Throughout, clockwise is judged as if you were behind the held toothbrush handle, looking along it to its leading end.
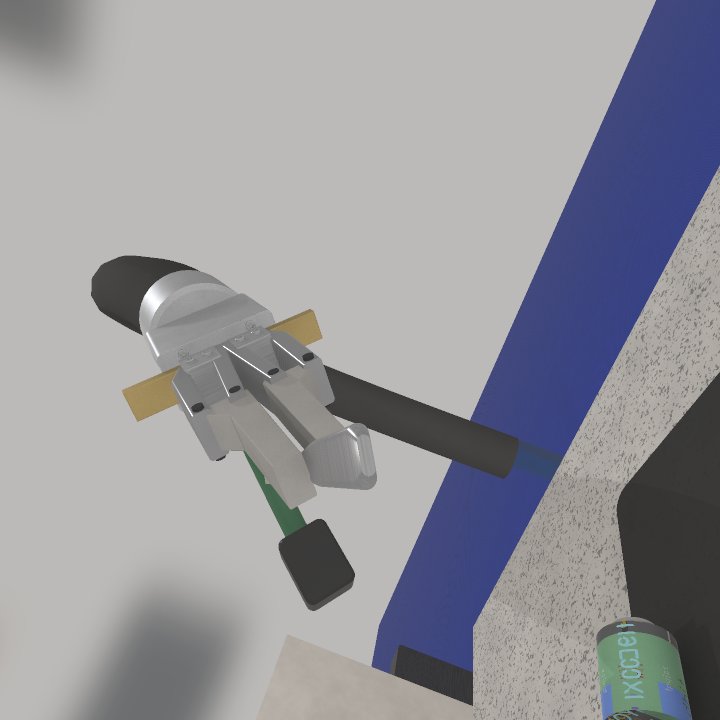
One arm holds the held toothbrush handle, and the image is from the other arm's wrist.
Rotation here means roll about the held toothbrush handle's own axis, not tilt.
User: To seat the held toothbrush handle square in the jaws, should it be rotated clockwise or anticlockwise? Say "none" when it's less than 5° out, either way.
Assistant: clockwise

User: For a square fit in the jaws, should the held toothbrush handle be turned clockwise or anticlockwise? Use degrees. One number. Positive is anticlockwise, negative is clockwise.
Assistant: -17
